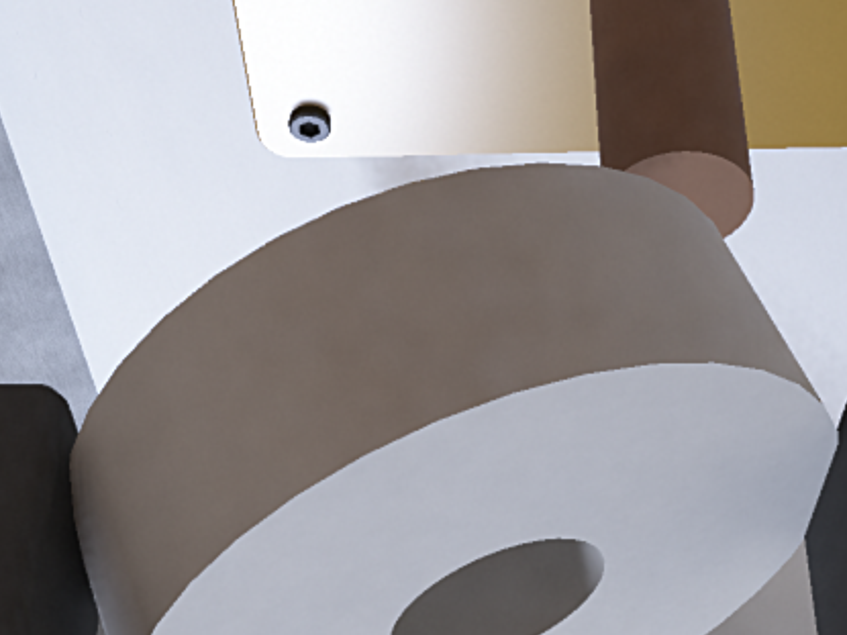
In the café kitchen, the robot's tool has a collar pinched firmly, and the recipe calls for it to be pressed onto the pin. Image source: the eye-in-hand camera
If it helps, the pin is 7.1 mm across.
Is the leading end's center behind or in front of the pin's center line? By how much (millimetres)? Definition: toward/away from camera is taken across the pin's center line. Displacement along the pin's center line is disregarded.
in front, 4 mm
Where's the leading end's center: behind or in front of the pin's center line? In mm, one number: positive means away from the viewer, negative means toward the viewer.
-4
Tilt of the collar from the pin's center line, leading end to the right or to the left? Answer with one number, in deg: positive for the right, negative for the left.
-21
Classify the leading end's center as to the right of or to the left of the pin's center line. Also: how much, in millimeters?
left, 12 mm
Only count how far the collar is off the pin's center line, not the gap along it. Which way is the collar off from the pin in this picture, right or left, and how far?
Left, 12 mm
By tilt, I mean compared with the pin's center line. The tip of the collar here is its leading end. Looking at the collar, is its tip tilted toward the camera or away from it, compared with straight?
toward
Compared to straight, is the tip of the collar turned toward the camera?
Yes
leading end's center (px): [413, 412]
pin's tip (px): [678, 203]
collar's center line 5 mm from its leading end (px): [457, 511]
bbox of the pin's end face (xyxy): [602, 151, 754, 252]
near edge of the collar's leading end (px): [377, 187]
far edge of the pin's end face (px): [675, 252]
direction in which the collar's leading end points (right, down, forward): [-0.36, -0.79, 0.50]
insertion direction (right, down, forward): [0.00, -0.84, 0.55]
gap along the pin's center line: 14 mm
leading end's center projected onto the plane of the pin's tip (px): [417, 153]
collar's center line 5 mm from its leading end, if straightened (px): [411, 518]
